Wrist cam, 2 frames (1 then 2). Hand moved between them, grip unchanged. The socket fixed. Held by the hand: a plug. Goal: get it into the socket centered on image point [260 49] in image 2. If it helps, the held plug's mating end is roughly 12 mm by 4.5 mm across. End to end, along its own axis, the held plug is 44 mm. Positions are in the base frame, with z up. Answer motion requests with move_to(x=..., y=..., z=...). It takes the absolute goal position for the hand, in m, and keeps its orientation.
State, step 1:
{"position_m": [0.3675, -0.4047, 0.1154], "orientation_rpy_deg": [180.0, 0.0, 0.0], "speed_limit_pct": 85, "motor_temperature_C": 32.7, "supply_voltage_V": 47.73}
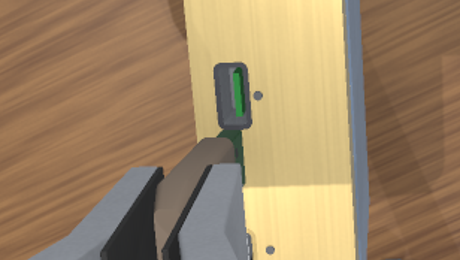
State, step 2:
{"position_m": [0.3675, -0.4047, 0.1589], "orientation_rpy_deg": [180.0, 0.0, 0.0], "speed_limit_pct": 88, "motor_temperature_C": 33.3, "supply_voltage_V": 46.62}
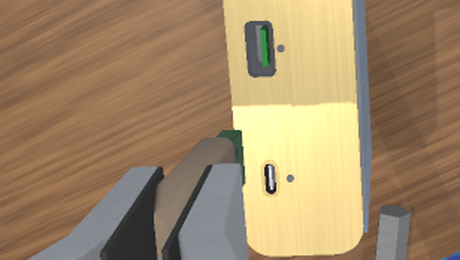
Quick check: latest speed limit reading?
88%
